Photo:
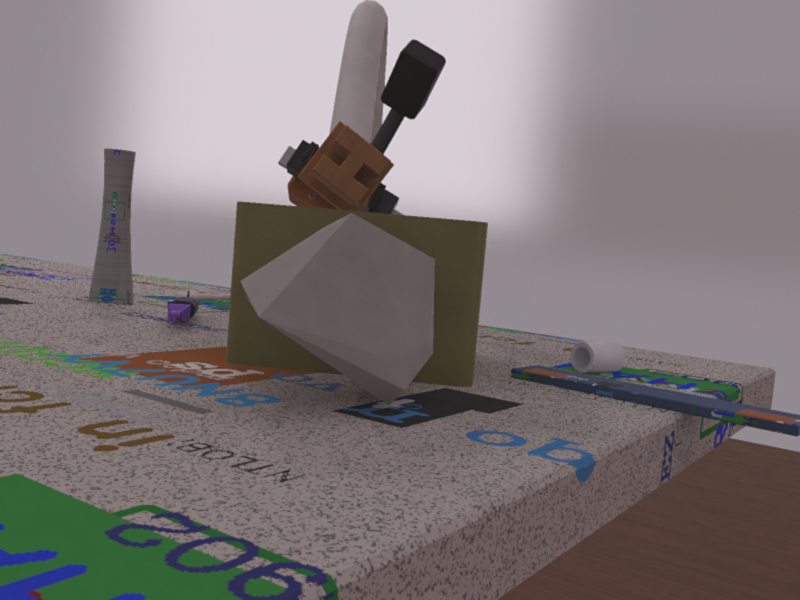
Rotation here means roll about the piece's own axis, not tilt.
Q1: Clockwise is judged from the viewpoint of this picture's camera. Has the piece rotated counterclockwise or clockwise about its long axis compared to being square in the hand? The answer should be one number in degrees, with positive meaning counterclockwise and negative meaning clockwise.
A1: -7
